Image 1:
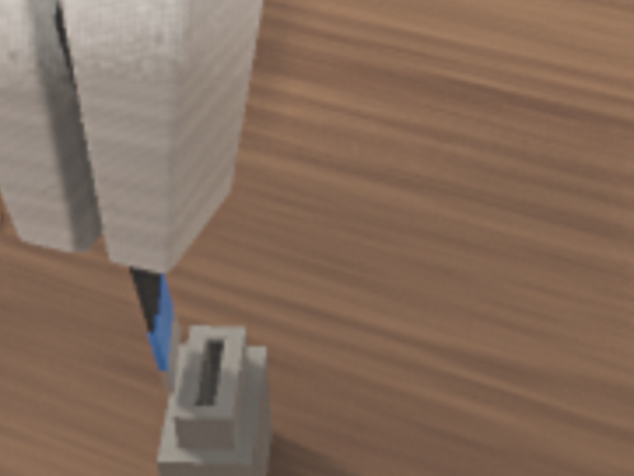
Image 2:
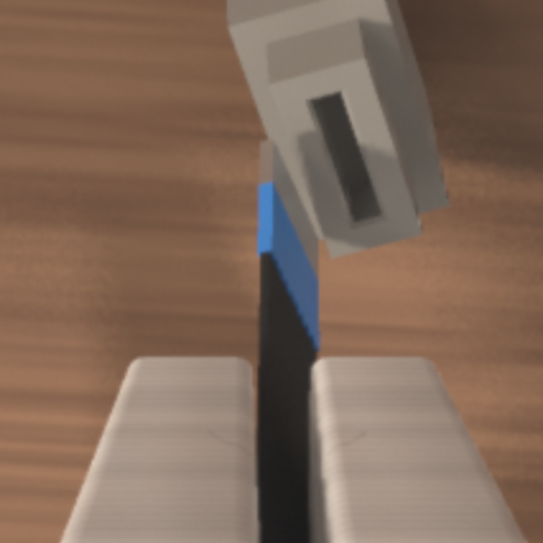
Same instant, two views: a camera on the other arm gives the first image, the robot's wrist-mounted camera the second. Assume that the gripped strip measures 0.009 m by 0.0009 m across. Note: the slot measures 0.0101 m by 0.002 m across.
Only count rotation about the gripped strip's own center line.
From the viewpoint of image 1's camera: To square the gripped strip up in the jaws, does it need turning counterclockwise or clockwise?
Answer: clockwise
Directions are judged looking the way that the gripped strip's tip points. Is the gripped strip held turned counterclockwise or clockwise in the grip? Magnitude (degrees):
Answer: 20 deg counterclockwise
